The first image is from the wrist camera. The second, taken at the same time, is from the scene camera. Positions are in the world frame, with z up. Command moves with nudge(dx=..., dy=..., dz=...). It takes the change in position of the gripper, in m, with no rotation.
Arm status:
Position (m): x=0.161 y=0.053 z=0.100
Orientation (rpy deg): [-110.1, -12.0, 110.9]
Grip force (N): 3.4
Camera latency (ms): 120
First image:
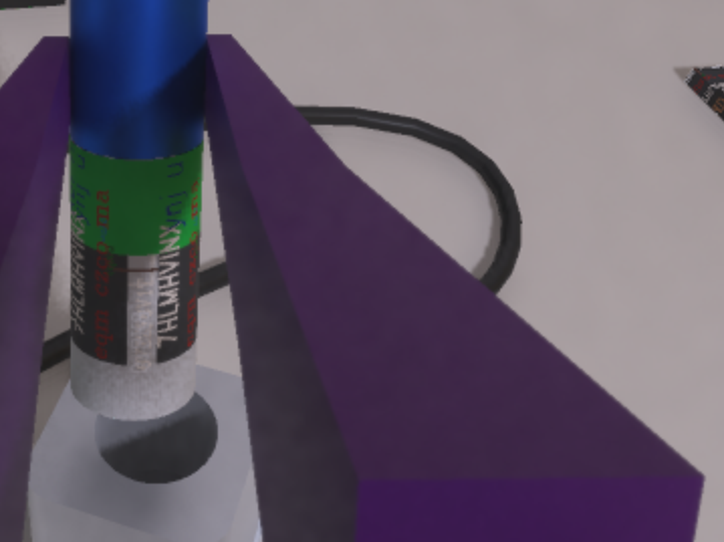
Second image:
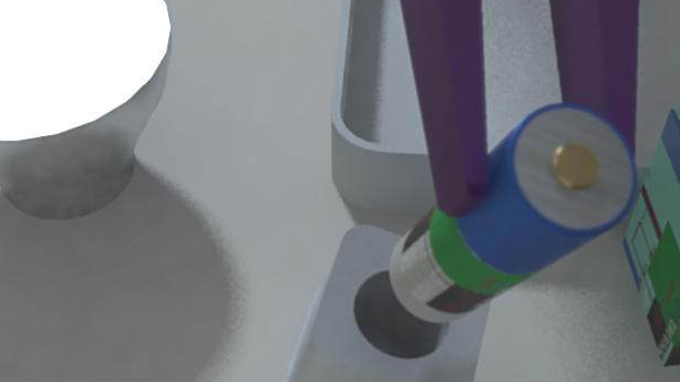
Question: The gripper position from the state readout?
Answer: x=0.161 y=0.053 z=0.100
